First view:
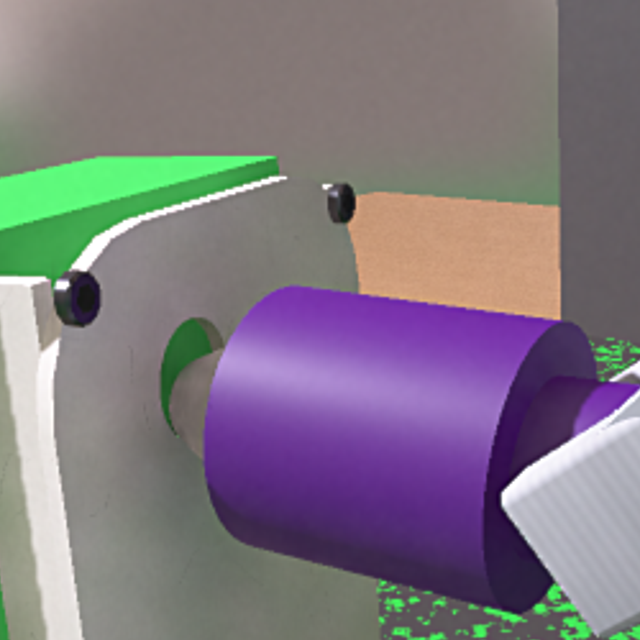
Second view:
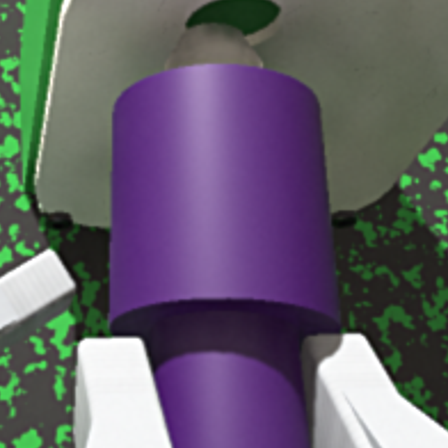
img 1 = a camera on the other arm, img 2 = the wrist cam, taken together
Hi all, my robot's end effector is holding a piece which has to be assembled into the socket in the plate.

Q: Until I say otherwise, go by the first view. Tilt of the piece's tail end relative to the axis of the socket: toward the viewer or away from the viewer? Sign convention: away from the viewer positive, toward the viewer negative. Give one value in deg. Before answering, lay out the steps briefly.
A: If it were straight, the piece would be seen about 57° from end-on
It's seen about 54° from end-on
Its tail end leans 57 - 54 = 3° toward the viewer, so its tip points away from the viewer
Answer: -3
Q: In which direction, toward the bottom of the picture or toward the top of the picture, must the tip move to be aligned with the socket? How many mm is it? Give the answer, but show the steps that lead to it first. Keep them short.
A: Tip at [195, 400], socket at [195, 378]
Gap along the axis ≈ 1.9 mm
Pushed straight in, it lands at [181, 398]
Its miss has a component of 21.0 px toward the bottom of the picture
Scale that way ≈ 8.66 px/mm
Offset = 21.0 / 8.66 = 2.4 mm
Answer: 2.4 mm up
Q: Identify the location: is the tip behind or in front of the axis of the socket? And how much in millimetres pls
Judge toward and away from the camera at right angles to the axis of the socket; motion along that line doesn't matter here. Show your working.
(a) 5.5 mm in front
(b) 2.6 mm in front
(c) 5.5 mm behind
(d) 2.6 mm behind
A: The first view: tip at [195, 400], socket at [195, 378]
The second view: tip at [212, 39], socket at [233, 23]
Let g be the gap along the axis, d the offset away from the first view's camera, and s the offset downward in the first view
s ≈ 2.4 mm
In the first view it looks 0.2 mm out along the axis: 0.84 g + 0.55 d - 0.01 s = 0.2
In the second view it looks -3.5 mm across the axis (right is positive): 0.79 d - 0.61 s = -3.5
Solving: g = 2.0 mm, d = -2.6 mm
Answer: b
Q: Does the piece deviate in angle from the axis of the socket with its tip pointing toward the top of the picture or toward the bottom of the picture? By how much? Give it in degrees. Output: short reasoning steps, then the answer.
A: Tip at [195, 400]
30 mm back along its center line: [429, 445]
If it were straight, that would be at [439, 423]
The difference has a component of 23.2 px toward the bottom of the picture
At about 9.72 px/mm, that's 23.2 / 9.72 = 2.4 mm
Its tail end leans asin(2.4 / 30) = 5° that way, so its tip points toward the top of the picture
Answer: 5° up
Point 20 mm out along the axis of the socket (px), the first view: [349, 392]
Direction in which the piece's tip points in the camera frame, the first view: [-0.86, -0.16, 0.49]
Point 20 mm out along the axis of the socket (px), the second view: [254, 144]
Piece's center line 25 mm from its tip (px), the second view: [218, 199]
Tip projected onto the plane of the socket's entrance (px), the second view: [210, 28]
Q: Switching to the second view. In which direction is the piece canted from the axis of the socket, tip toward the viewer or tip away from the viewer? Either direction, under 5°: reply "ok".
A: ok
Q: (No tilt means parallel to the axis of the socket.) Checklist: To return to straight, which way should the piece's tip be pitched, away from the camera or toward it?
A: The tip should be pitched 2° away from the camera.
